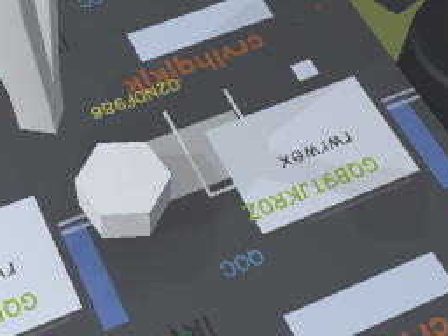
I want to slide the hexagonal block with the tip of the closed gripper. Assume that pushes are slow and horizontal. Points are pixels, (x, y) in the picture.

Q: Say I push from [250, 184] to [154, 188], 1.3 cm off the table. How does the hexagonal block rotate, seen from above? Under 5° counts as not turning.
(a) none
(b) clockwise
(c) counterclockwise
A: a
